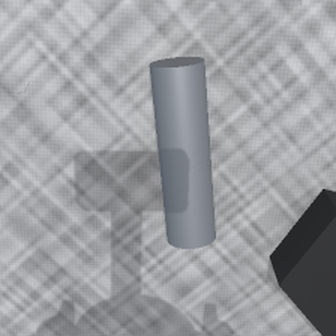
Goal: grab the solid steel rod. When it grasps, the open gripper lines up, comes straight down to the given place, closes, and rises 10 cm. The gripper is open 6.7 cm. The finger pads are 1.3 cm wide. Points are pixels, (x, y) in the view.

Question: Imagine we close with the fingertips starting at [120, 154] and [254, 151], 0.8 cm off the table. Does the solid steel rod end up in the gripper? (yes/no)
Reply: yes
